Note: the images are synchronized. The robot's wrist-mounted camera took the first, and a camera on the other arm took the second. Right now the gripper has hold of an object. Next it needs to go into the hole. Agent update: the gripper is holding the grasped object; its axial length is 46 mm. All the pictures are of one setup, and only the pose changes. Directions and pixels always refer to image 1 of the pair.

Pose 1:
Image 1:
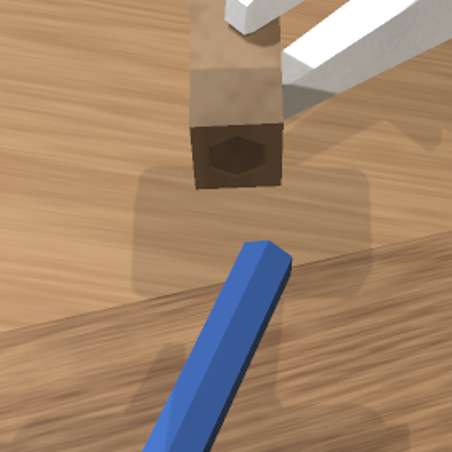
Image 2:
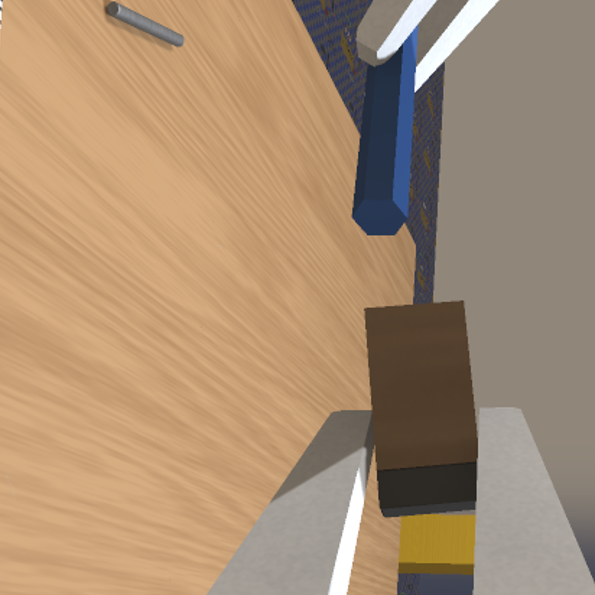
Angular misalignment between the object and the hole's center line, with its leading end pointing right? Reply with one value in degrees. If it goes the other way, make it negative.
22
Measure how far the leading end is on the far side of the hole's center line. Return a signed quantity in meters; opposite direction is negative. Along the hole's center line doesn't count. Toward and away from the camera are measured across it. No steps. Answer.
0.004
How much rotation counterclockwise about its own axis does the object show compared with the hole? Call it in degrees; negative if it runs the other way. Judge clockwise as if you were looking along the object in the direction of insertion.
-1
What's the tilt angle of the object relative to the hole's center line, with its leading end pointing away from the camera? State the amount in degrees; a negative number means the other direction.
7
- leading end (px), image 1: (267, 258)
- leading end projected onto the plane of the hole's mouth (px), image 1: (265, 173)

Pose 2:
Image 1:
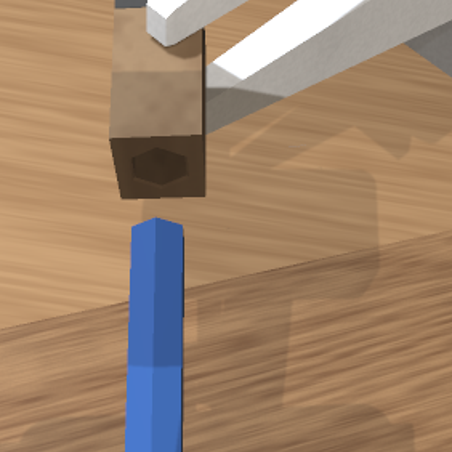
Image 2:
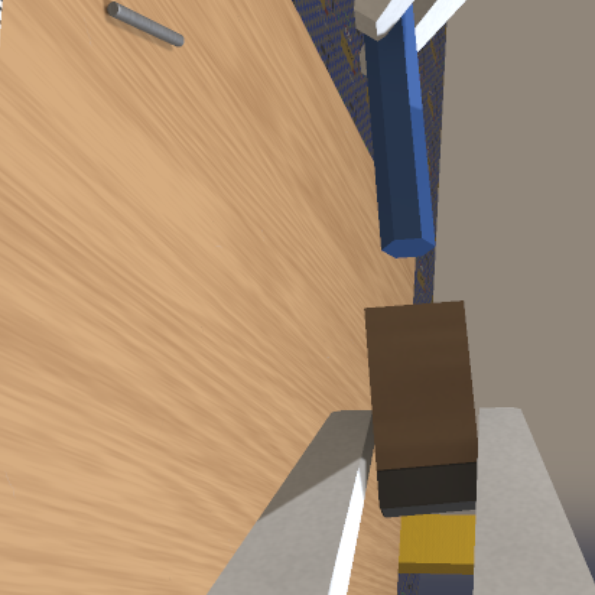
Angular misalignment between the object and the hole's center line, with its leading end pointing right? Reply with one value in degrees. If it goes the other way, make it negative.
0
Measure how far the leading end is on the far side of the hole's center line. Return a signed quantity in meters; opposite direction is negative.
0.000
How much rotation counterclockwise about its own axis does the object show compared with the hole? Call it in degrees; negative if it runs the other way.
0
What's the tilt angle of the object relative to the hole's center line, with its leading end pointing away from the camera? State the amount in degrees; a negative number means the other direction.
0
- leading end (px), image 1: (158, 234)
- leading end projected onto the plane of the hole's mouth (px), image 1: (159, 168)

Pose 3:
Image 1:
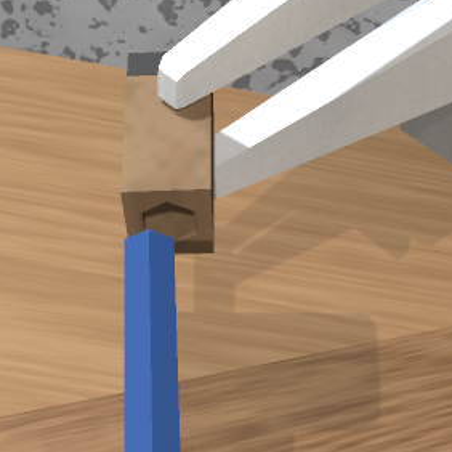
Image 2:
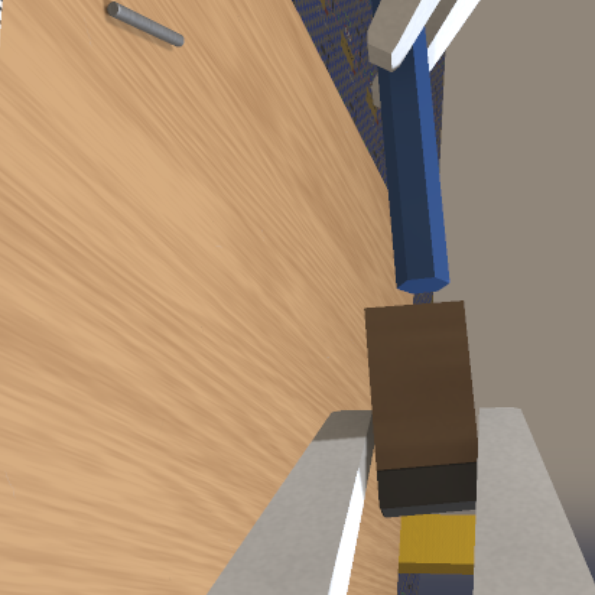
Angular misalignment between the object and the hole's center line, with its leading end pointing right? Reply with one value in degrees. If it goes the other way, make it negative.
-2
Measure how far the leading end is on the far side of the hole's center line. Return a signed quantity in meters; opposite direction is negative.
-0.001
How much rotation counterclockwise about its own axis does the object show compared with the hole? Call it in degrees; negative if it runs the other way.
-5
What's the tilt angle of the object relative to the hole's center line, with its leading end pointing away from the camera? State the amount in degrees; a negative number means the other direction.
0
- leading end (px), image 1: (148, 248)
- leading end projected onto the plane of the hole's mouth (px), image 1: (150, 216)

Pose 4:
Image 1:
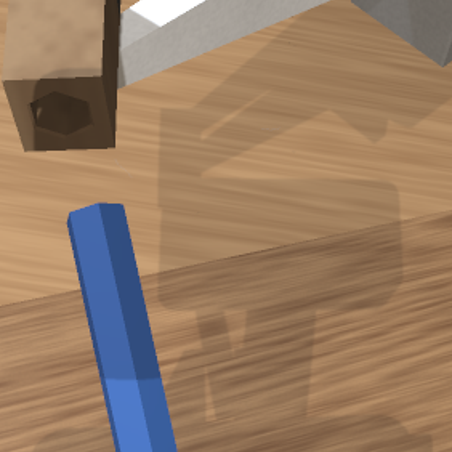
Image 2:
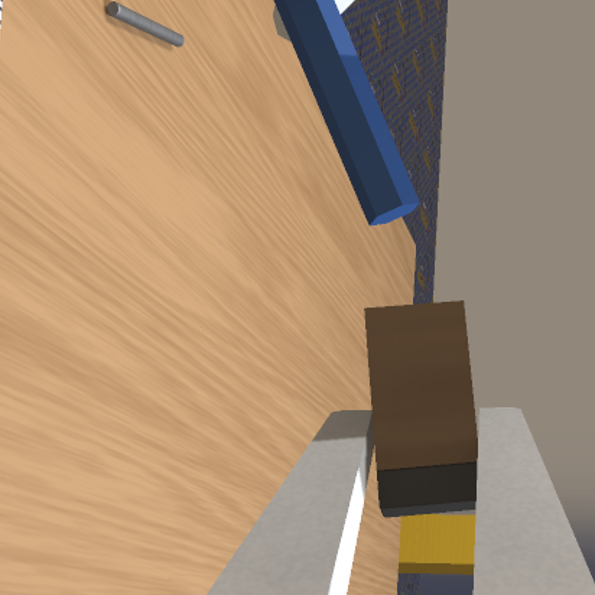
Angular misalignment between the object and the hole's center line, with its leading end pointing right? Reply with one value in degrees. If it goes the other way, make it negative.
-15
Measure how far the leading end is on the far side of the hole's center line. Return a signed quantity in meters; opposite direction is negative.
0.001
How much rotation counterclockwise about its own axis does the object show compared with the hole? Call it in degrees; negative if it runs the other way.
-13
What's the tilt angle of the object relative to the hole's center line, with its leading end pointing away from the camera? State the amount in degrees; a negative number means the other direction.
-16
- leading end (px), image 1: (94, 213)
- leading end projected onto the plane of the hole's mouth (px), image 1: (98, 122)

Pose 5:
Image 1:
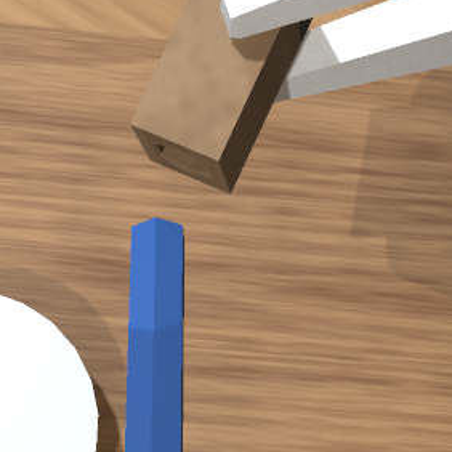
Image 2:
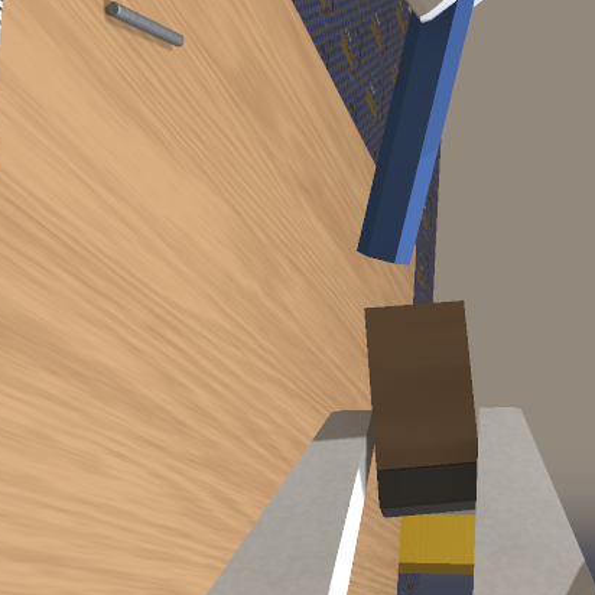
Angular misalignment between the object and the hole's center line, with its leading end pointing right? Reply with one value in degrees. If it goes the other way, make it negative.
-20
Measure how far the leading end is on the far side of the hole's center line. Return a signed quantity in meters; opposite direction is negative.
0.003
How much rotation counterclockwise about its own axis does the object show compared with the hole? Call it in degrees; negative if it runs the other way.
-1
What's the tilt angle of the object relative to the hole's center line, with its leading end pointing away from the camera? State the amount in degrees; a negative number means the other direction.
27
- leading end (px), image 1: (158, 234)
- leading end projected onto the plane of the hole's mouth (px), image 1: (187, 170)
